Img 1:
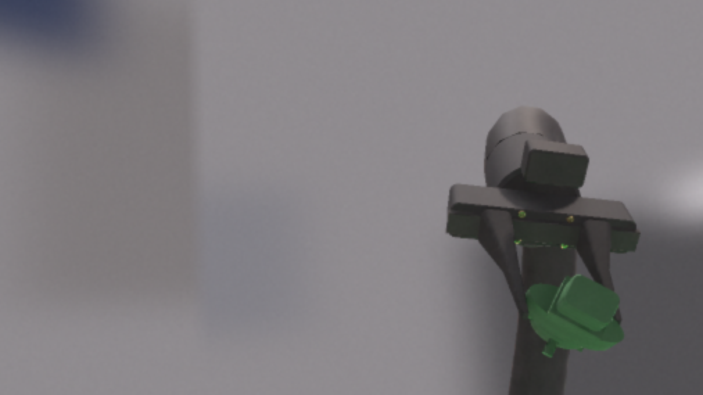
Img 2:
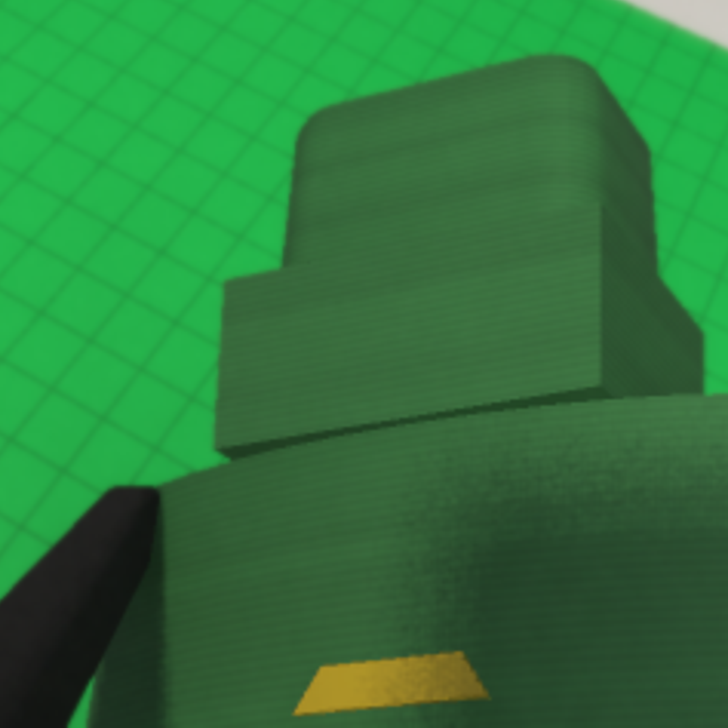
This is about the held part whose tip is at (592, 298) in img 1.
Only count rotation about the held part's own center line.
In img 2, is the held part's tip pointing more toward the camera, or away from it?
away
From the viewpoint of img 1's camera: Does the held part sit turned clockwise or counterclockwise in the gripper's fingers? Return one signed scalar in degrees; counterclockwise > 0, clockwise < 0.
-24.4
